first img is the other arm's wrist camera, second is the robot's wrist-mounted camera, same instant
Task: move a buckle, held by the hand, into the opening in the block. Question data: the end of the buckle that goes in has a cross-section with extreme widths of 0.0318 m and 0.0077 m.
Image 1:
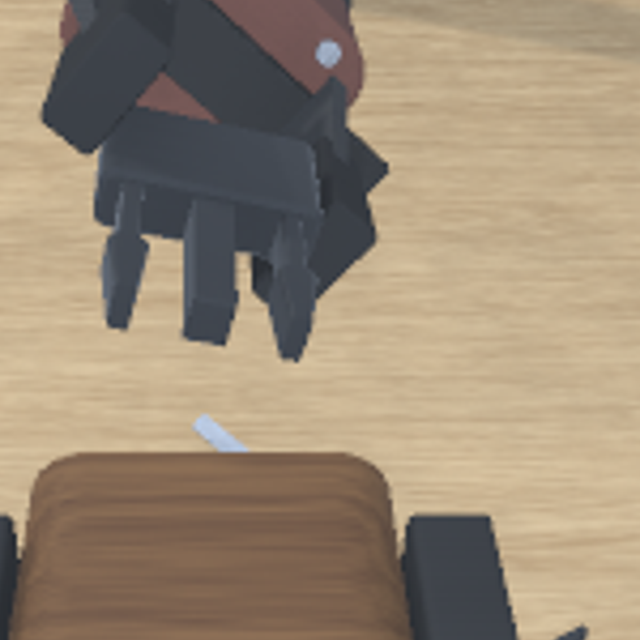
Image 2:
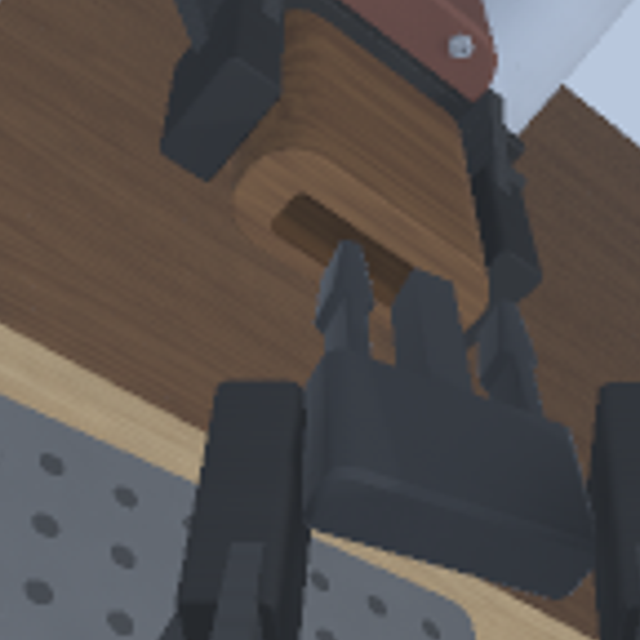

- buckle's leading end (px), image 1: [210, 323]
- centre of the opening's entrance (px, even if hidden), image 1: [203, 510]
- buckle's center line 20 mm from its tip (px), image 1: [208, 245]
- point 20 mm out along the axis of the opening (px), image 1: [204, 414]
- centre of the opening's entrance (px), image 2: [363, 262]
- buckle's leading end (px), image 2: [421, 292]
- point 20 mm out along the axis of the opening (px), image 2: [368, 335]
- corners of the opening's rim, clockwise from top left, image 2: [299, 189], [457, 295], [422, 329], [265, 228]
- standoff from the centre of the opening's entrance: 24.3 mm
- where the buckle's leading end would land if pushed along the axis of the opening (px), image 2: [411, 205]
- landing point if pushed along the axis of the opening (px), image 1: [209, 437]

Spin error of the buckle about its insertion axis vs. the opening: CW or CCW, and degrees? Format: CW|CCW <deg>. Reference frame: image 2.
CCW 13.4

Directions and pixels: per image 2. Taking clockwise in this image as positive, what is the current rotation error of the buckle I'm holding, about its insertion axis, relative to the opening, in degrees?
-13.4°

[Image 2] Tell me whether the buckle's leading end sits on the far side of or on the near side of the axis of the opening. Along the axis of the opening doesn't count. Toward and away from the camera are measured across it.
near side

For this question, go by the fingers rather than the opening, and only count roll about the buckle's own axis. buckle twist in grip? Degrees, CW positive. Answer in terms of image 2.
+27.7°

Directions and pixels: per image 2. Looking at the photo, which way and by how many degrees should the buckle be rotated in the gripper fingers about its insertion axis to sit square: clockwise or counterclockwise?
counterclockwise, 27.7°

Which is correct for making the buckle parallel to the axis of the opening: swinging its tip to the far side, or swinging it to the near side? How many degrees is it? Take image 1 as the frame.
near side, 0.6 degrees
